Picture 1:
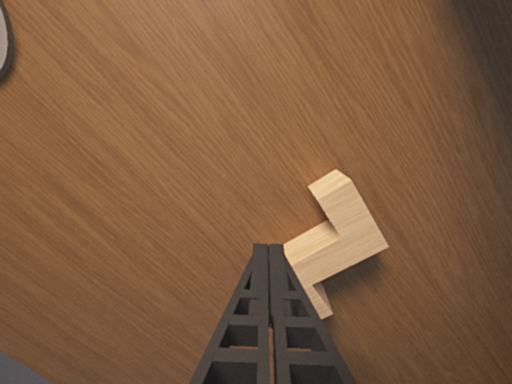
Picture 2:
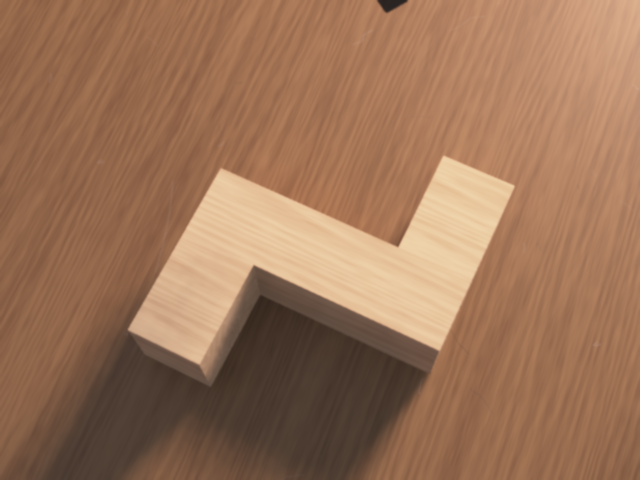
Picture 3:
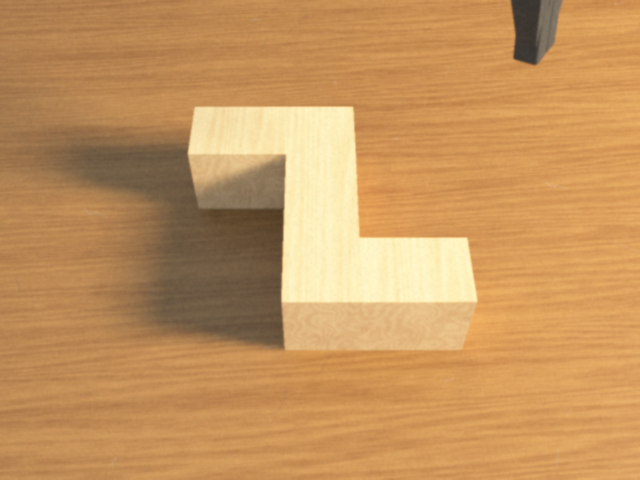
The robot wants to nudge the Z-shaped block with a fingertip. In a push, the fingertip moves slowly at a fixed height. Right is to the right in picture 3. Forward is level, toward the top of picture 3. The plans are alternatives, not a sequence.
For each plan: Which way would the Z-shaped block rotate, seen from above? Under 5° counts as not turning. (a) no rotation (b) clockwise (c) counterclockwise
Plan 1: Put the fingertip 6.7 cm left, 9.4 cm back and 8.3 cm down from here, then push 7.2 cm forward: a
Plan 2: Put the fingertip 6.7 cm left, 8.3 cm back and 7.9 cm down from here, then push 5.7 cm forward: a
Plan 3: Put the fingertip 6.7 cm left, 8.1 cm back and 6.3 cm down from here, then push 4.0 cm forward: a
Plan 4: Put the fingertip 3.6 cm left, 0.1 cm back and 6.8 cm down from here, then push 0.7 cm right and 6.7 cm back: b
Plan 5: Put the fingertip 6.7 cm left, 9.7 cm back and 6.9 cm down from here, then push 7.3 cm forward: a
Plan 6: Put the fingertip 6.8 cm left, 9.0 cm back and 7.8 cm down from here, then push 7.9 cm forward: a
